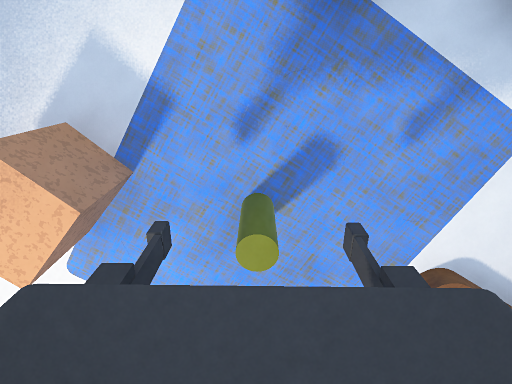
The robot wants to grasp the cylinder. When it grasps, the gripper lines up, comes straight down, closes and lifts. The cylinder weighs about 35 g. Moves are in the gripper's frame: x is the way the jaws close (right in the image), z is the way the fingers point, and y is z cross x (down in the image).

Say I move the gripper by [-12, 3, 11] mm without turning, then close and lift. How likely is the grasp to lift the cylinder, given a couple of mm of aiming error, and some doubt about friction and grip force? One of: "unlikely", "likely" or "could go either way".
could go either way
